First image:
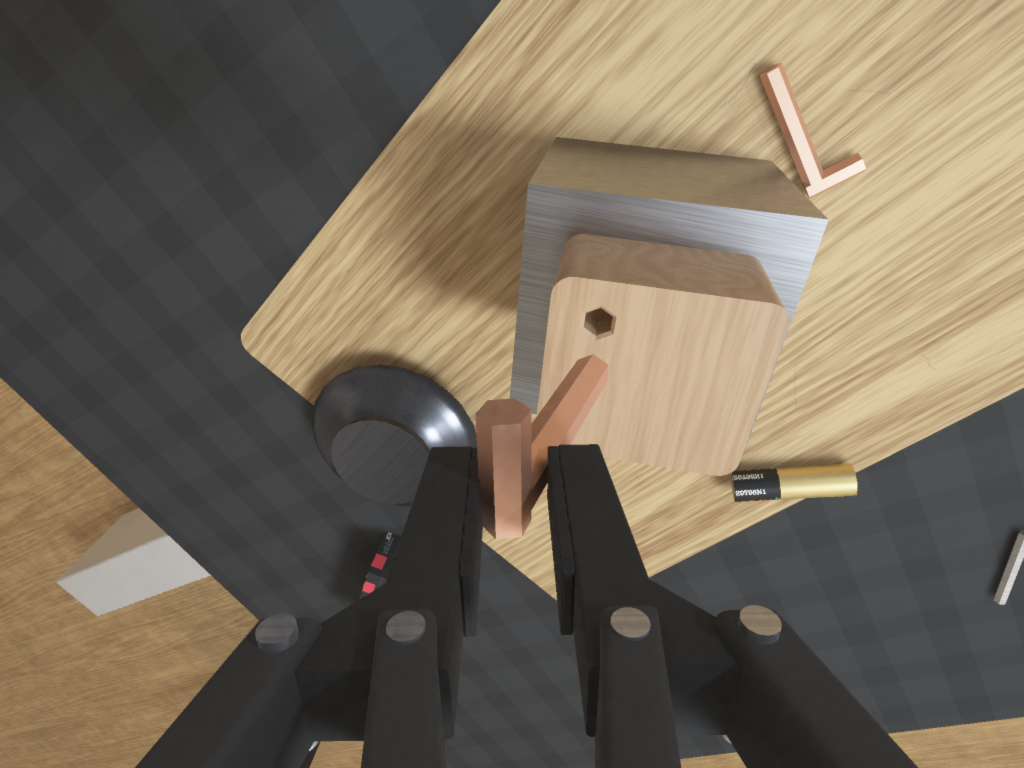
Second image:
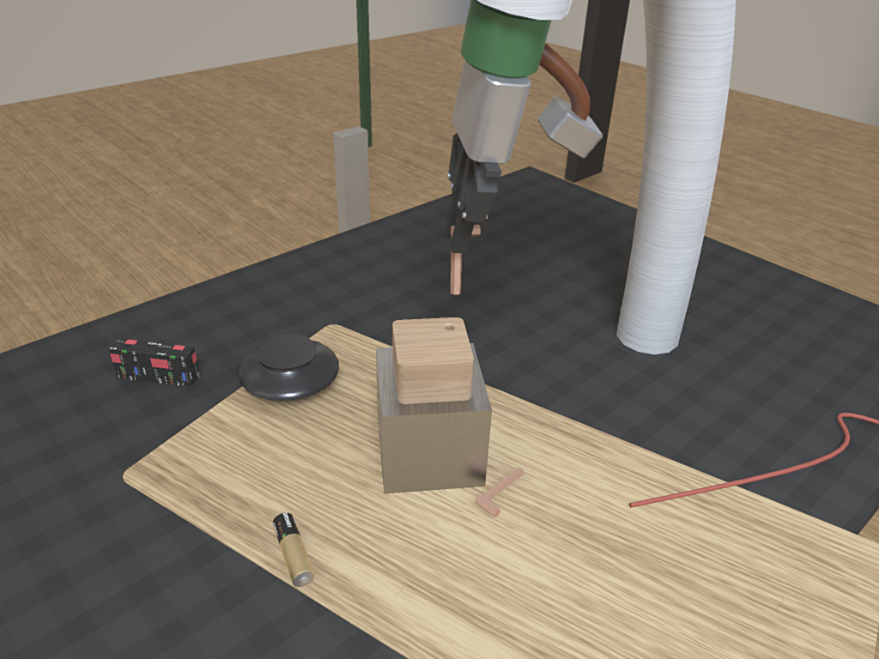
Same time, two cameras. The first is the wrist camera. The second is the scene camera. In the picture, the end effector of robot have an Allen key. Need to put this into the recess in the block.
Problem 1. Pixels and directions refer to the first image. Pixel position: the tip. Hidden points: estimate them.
x=593, y=369
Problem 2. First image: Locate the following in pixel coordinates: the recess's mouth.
x=598, y=323
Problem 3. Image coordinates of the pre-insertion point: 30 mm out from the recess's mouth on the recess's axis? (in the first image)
x=592, y=373
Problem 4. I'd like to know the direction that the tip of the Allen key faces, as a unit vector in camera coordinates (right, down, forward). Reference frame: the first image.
[0.39, -0.46, 0.80]
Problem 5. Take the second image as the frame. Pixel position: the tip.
x=455, y=293
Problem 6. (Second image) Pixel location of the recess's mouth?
x=449, y=327
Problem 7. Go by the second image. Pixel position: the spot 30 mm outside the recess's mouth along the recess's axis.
x=450, y=298
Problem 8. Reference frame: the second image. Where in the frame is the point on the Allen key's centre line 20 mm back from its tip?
x=456, y=271
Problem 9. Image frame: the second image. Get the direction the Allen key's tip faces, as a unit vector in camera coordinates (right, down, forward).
[-0.01, 0.93, 0.36]
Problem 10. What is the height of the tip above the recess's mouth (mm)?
34.8 mm
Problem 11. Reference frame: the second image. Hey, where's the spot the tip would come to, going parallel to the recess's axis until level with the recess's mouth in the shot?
x=453, y=326
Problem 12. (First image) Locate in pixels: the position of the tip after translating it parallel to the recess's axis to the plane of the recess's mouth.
x=599, y=311
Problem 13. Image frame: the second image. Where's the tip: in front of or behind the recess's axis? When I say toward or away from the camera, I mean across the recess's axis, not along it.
Behind
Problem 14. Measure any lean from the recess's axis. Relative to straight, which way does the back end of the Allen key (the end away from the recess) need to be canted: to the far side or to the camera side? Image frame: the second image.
Camera side
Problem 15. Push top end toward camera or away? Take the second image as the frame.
toward
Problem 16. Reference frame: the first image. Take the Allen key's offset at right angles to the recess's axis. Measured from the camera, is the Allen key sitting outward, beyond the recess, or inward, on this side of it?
Inward
